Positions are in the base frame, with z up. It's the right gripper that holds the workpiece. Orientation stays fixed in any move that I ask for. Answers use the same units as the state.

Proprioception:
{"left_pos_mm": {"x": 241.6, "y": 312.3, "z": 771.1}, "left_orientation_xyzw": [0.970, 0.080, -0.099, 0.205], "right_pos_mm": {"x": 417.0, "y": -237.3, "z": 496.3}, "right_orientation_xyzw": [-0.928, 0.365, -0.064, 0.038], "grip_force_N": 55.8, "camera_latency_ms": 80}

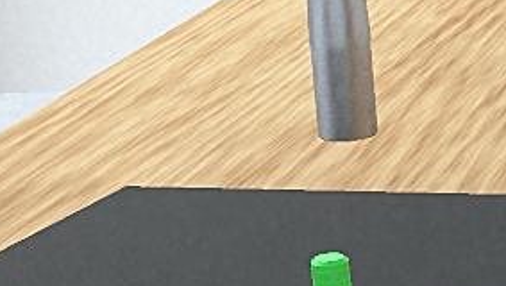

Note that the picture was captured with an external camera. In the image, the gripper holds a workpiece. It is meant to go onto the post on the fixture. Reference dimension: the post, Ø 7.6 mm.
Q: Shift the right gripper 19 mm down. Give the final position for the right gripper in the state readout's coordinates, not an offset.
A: {"x": 417.0, "y": -237.3, "z": 477.3}
